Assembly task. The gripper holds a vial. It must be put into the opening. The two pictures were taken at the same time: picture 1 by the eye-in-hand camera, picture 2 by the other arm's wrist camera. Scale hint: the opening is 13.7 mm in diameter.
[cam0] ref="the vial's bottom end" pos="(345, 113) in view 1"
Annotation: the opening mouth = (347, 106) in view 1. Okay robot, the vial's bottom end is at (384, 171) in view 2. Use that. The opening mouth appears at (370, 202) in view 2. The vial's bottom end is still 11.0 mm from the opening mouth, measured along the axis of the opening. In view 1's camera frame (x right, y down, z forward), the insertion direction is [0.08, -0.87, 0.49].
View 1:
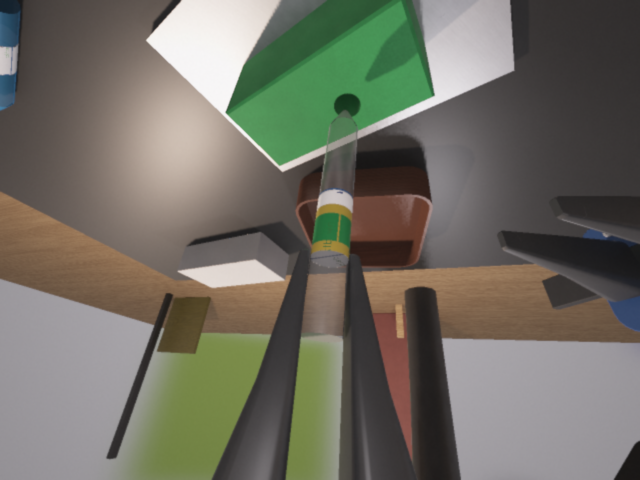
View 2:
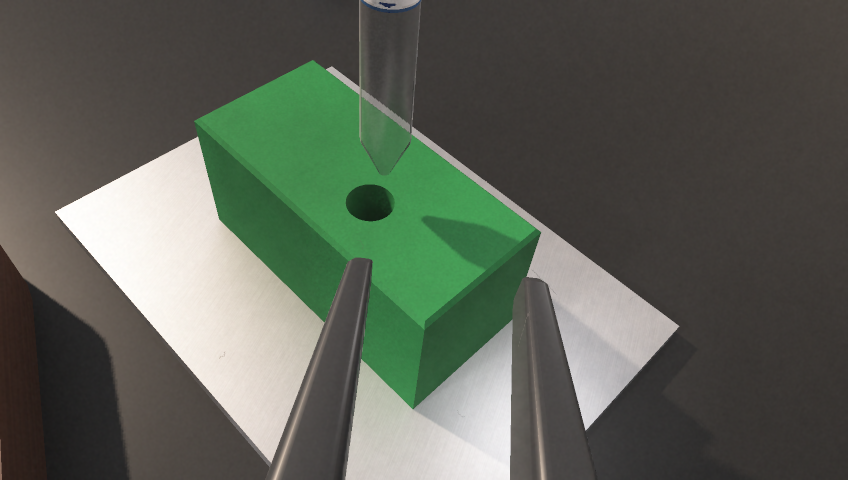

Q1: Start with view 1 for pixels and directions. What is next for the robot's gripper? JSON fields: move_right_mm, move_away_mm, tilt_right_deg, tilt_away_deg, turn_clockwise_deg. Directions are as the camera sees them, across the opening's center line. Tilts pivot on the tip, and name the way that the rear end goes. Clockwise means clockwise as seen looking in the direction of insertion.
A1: {"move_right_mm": 0.8, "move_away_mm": 3.9, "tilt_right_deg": 2, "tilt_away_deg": 0, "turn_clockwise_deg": 0}
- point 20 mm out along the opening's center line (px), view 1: (345, 132)
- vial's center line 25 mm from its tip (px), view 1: (341, 150)
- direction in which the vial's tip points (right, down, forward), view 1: [0.11, -0.87, 0.49]
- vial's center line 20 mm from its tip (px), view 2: (386, 113)
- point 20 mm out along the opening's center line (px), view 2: (371, 151)
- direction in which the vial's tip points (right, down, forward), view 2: [-0.07, 0.64, 0.77]
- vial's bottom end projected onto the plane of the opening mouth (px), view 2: (383, 198)
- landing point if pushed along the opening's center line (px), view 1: (346, 98)

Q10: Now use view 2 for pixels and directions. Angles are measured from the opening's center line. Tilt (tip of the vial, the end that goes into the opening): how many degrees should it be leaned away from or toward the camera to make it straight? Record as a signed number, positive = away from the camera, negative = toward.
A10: 2°

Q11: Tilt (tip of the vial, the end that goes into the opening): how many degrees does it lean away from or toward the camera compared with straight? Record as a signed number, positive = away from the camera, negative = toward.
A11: -2°

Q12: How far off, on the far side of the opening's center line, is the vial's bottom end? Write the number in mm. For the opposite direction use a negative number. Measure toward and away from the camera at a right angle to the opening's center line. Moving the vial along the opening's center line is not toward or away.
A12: +2

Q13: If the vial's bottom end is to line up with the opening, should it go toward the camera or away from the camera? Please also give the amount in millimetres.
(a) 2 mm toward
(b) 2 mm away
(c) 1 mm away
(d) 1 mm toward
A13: a
